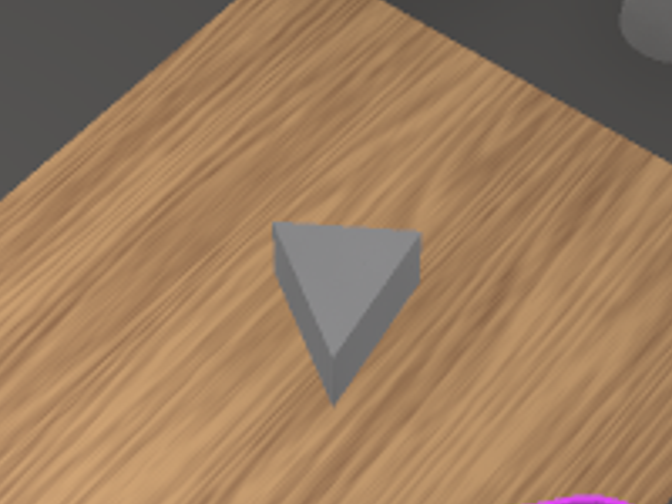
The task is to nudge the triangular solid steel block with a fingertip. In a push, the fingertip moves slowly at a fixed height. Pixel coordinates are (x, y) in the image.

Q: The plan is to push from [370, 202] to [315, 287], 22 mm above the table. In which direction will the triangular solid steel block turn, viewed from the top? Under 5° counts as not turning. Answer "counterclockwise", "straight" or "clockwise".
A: counterclockwise
